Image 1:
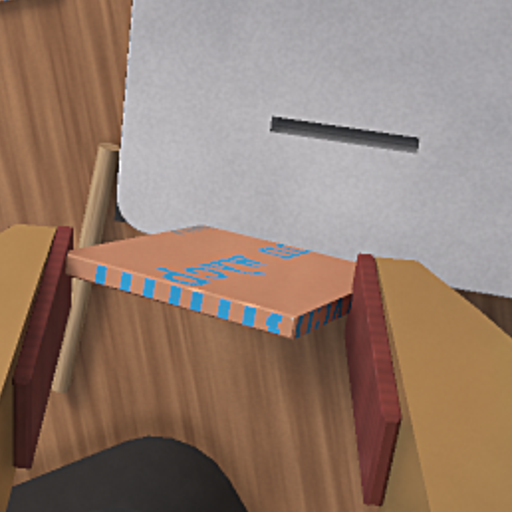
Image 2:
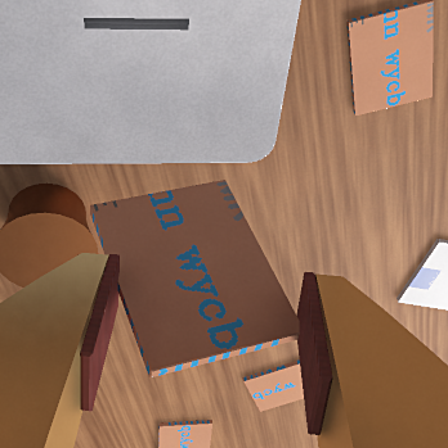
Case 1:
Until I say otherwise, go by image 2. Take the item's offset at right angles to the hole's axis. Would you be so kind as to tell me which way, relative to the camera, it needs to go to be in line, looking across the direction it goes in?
Toward the camera
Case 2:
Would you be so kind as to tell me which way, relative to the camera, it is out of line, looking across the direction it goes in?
Away from the camera
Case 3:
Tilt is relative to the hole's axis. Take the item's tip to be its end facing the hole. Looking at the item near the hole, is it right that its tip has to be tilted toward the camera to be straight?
No
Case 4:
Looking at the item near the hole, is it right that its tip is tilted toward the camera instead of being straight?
Yes
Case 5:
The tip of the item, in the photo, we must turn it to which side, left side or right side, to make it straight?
right
